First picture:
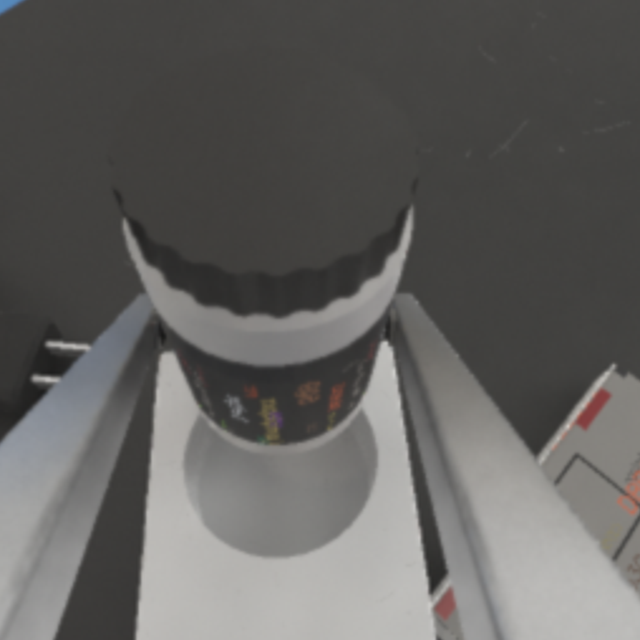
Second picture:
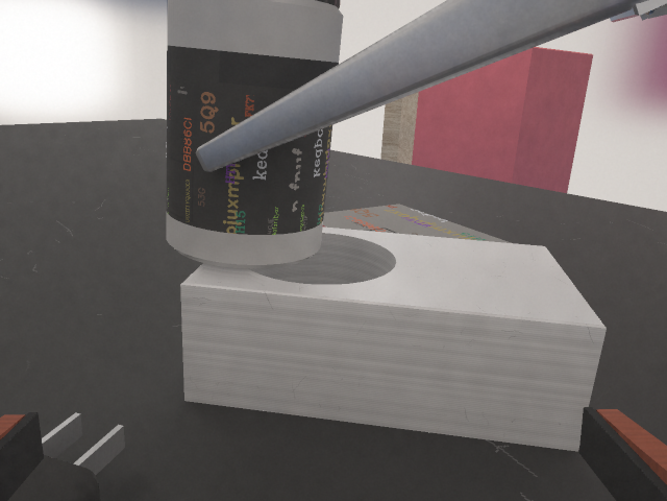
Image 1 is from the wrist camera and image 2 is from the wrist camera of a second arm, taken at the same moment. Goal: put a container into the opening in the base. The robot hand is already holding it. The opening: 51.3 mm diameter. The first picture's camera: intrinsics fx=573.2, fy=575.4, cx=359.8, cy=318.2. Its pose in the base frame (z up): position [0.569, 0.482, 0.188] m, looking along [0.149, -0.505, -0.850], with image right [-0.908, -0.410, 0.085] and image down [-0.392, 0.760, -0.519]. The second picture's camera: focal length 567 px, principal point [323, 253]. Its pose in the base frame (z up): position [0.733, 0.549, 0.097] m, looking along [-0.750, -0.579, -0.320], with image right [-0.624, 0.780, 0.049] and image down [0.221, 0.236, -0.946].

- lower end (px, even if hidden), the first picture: [282, 370]
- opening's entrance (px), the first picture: [282, 454]
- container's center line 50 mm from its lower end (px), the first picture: [276, 274]
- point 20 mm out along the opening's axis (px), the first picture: [279, 427]
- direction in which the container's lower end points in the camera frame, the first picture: [-0.09, 0.48, 0.87]
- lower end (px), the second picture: [244, 244]
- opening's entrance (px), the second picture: [316, 255]
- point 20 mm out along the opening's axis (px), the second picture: [319, 194]
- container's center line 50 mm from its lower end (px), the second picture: [253, 86]
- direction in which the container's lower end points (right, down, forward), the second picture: [-0.09, 0.94, 0.32]
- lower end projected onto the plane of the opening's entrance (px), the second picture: [244, 247]
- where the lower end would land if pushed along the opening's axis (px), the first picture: [282, 372]
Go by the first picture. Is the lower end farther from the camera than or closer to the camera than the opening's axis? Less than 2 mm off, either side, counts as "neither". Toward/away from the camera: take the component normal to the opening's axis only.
farther
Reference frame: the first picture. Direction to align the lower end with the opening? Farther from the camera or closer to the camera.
closer
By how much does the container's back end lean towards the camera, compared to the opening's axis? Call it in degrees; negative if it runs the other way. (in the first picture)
2.6
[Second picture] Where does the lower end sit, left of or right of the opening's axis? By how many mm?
left, 23.7 mm
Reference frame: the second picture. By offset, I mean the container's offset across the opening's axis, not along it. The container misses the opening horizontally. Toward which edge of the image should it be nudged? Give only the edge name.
right
